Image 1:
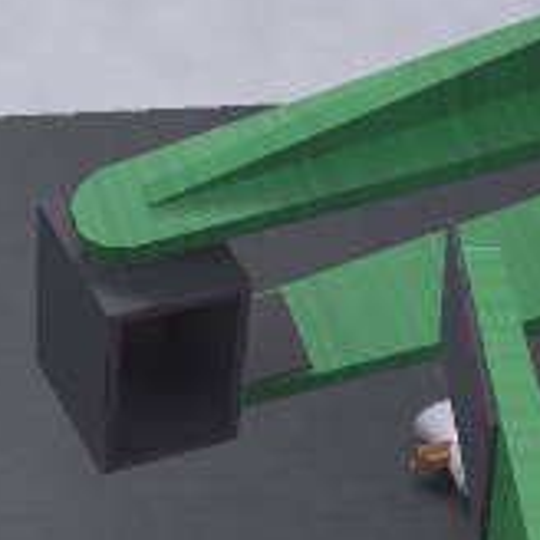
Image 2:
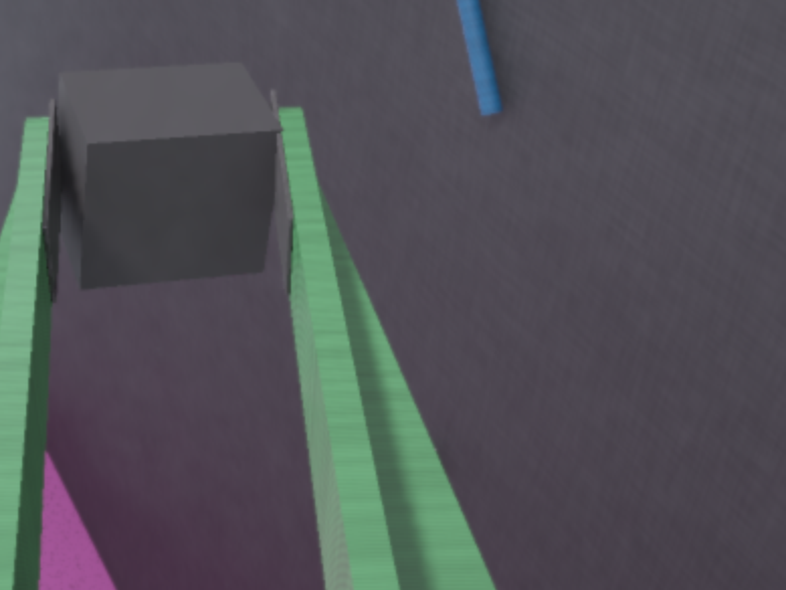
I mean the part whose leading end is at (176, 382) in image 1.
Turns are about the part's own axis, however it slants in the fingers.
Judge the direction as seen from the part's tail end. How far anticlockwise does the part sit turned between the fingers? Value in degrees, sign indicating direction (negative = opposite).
13
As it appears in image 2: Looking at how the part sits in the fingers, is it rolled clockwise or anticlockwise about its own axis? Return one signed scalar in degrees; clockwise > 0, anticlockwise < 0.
-13
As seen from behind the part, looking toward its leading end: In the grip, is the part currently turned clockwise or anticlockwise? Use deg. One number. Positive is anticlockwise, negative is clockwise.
13
